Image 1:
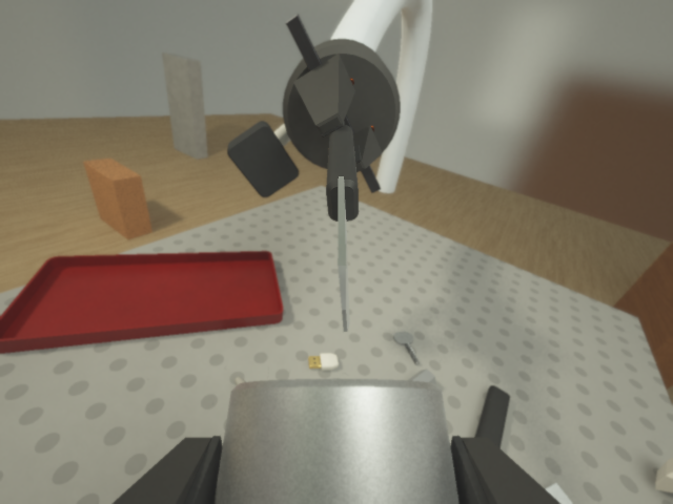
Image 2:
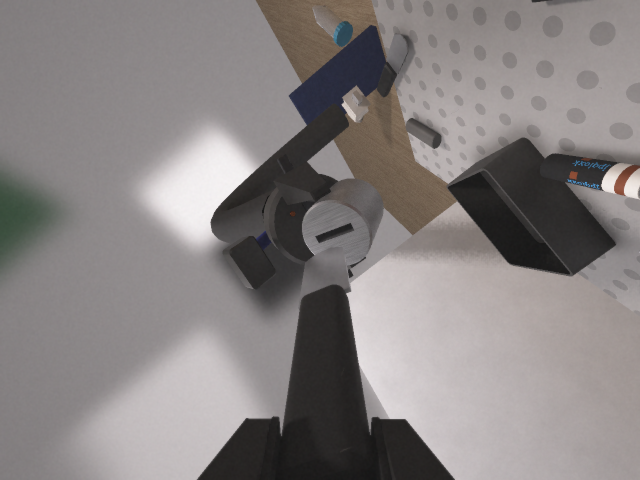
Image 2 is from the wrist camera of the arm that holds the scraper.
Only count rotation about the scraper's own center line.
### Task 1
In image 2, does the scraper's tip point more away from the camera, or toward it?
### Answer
away
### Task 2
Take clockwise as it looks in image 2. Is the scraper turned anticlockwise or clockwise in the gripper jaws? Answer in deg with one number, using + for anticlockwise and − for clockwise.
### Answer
24.2
